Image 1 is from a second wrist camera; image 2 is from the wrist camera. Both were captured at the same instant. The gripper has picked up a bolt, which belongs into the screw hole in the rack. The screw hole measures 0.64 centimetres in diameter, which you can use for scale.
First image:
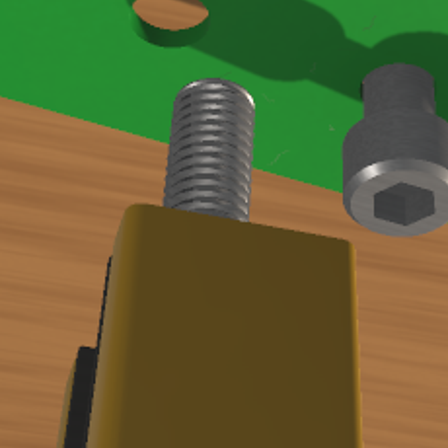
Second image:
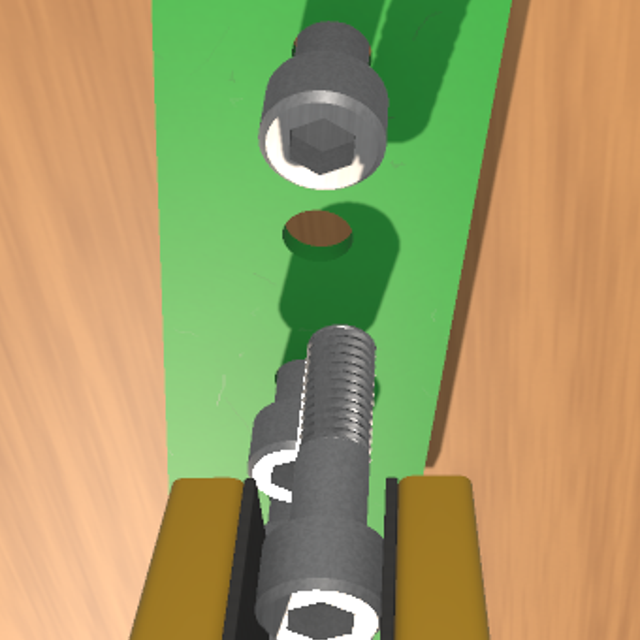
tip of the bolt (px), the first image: x=214, y=103
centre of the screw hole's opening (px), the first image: x=169, y=19
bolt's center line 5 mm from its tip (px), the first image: x=210, y=157
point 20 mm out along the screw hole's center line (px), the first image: x=145, y=228
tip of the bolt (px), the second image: x=341, y=346
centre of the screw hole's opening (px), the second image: x=317, y=236
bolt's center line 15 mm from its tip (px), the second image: x=330, y=493
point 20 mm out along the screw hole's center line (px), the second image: x=299, y=412
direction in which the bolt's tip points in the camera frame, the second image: [-0.01, -0.66, 0.76]
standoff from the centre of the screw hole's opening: 9.9 mm
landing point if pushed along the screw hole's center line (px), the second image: x=348, y=264
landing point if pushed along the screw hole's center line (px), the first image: x=222, y=7
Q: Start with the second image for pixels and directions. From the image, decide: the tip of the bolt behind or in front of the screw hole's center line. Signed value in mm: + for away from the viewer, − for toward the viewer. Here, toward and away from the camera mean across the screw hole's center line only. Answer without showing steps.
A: 3.2
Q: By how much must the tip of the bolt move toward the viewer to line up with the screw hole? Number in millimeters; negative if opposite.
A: 3.2
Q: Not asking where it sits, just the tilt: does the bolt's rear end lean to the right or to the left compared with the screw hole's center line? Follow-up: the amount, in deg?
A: 0°
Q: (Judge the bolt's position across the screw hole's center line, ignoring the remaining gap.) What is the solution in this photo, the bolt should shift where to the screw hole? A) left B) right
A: A
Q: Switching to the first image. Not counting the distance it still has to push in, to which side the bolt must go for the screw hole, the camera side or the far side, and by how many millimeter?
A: To the far side, 1.9 mm.
